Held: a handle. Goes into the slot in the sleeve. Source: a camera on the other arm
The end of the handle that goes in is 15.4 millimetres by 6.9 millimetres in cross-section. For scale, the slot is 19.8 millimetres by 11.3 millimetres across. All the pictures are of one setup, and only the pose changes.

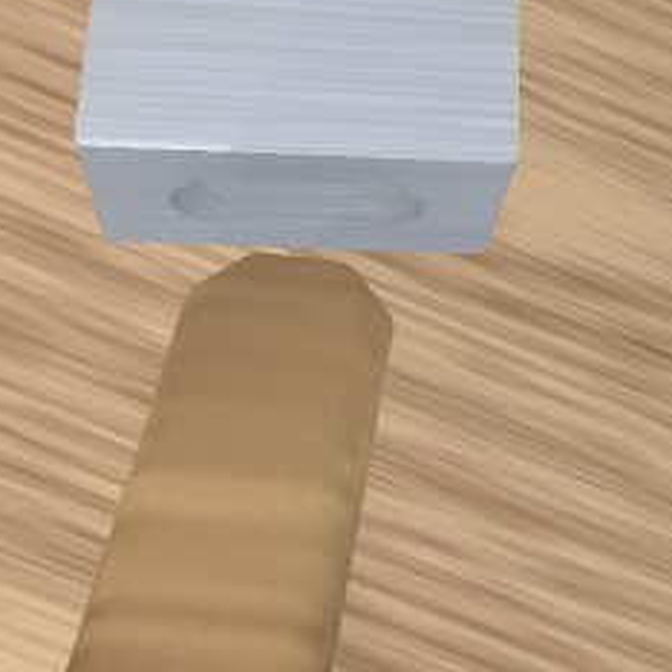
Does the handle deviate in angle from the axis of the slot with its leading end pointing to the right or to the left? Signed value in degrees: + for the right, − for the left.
8

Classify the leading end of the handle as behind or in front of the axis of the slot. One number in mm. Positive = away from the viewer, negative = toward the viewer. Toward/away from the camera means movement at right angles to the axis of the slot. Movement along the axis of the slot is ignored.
-2

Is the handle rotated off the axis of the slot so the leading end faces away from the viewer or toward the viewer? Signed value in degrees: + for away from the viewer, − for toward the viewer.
25

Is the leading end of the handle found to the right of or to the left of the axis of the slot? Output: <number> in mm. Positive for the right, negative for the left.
0

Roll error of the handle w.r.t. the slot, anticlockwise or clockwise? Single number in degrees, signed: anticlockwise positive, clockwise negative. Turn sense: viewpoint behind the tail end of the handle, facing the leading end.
5

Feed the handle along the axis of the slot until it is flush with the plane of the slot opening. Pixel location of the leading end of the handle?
[303, 196]

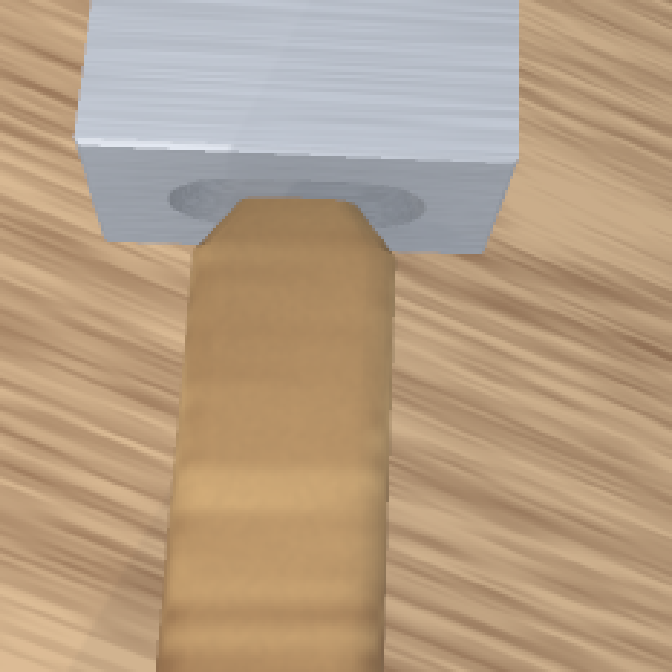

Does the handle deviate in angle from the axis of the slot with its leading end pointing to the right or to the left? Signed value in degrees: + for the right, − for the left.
0

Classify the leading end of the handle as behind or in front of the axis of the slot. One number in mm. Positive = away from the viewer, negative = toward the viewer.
0

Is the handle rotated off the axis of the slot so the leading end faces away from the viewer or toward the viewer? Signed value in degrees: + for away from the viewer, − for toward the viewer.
0

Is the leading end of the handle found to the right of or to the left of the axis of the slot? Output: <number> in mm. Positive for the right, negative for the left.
0

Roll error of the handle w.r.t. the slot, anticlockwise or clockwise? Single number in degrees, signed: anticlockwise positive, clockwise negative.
0

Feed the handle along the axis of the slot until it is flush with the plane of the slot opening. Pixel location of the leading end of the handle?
[298, 205]

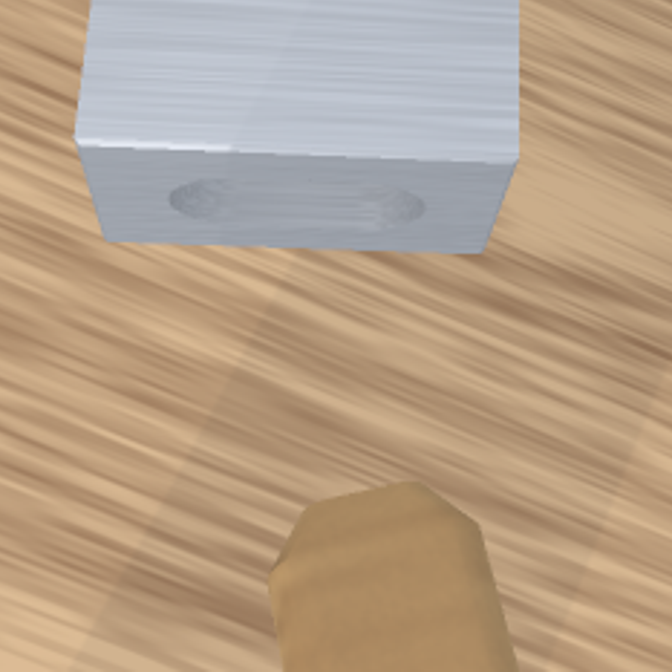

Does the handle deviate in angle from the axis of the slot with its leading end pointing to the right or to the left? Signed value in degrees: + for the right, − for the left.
-14

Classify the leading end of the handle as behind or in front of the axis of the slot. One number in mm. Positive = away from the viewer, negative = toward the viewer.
1

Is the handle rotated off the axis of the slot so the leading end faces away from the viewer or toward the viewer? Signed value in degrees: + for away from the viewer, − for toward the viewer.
16

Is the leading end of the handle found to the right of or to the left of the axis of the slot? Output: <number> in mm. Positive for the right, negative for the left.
6

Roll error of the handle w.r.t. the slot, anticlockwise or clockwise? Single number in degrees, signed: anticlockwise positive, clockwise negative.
0

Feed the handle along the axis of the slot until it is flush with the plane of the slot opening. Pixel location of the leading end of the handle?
[374, 210]

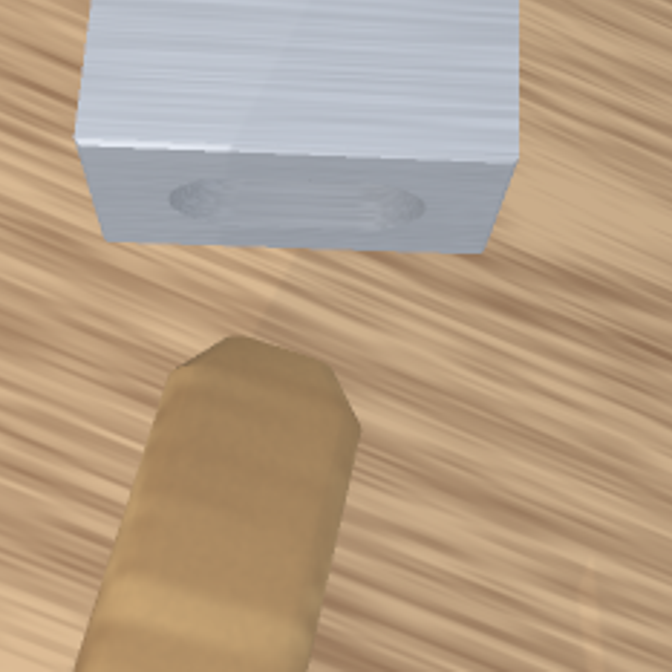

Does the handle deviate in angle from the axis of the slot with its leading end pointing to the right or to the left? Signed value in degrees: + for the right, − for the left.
10

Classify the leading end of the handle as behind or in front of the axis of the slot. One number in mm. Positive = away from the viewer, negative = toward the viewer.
6

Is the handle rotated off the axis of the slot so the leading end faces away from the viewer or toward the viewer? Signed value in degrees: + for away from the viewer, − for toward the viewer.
16

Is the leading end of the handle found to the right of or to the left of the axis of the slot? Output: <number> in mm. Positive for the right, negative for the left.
-1

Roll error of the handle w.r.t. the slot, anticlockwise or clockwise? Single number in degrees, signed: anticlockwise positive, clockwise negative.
-14

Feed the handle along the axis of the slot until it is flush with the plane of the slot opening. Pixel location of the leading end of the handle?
[285, 230]

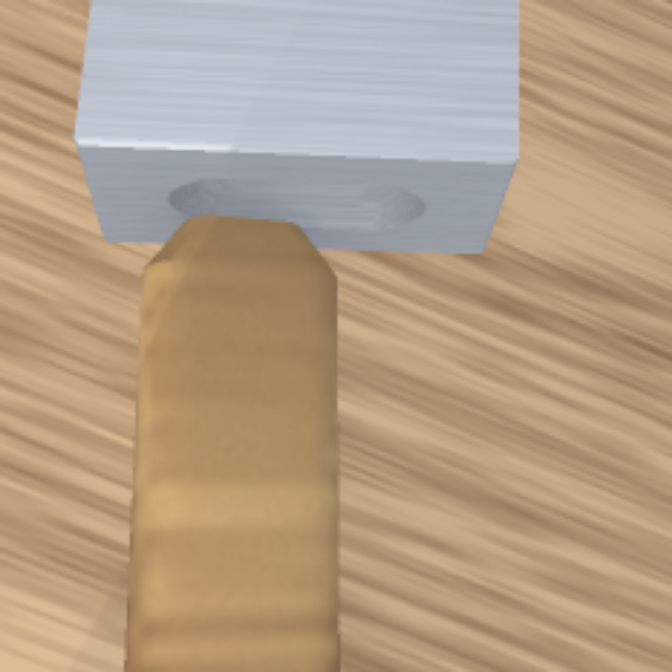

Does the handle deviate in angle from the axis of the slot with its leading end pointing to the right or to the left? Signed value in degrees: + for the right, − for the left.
-3

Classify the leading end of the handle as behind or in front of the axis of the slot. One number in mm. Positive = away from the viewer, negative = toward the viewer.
4

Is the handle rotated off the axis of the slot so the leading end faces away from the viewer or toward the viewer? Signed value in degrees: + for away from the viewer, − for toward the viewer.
-1

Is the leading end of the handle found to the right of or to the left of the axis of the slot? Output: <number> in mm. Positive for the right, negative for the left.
-4

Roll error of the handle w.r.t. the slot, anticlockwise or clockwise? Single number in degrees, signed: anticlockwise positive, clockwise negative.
-19

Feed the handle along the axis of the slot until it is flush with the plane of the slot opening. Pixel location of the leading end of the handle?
[242, 220]

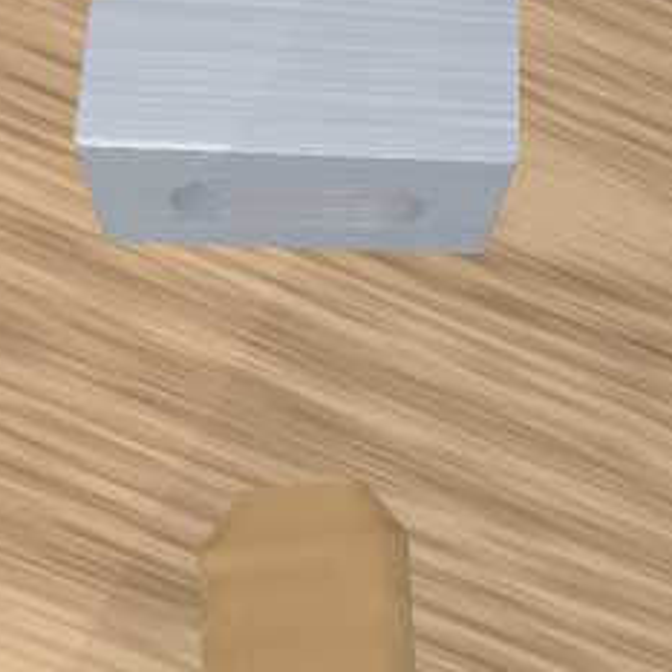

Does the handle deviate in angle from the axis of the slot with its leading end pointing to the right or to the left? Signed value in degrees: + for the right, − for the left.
-5

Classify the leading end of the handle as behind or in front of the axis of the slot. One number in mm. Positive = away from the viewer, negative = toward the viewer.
6

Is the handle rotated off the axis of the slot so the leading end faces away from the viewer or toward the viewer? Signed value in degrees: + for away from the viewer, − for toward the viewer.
-7

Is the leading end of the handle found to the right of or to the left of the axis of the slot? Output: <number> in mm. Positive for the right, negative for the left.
2

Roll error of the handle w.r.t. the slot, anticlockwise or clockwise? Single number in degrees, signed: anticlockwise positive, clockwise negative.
-2

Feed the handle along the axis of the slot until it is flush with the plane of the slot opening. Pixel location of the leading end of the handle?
[317, 229]

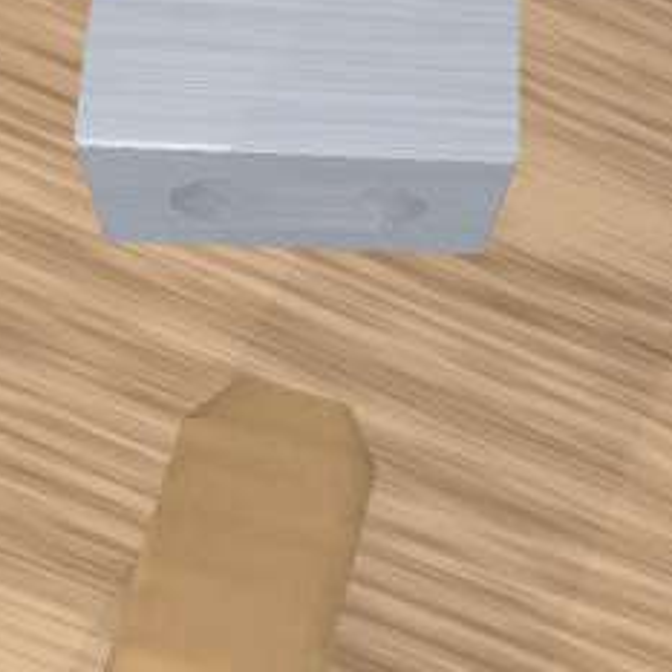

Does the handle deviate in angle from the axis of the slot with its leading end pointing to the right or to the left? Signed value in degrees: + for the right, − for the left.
12

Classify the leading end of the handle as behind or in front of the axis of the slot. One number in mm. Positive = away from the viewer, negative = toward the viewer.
6

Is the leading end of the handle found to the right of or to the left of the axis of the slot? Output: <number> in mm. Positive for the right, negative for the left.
1

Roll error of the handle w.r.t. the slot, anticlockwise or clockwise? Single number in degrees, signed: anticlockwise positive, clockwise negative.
-7

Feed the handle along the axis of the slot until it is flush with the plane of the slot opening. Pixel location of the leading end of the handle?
[303, 229]

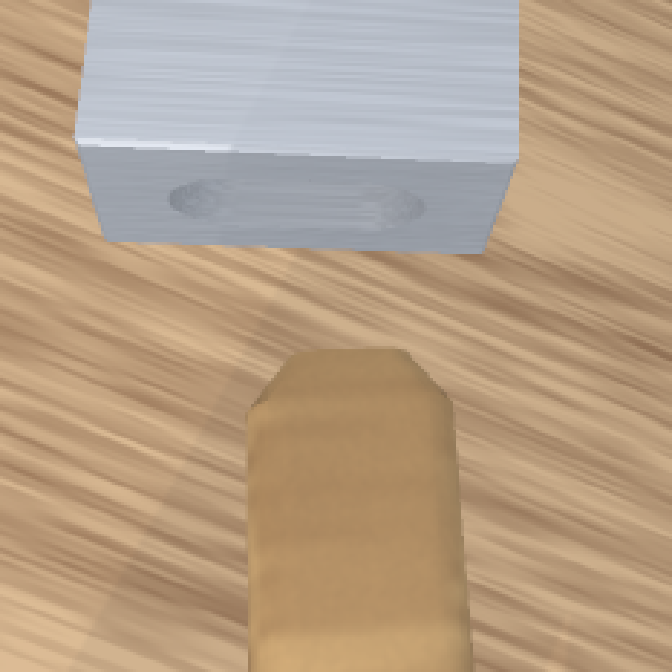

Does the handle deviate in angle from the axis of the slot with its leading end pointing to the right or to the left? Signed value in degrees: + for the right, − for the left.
-5

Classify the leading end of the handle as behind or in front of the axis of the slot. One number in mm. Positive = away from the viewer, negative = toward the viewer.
2

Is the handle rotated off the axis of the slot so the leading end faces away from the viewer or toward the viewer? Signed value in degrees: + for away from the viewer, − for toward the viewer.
7

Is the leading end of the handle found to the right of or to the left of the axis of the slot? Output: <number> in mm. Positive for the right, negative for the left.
4

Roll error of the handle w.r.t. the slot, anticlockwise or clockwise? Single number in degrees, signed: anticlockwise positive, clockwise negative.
-4

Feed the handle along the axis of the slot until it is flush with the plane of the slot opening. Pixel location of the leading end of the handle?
[354, 215]
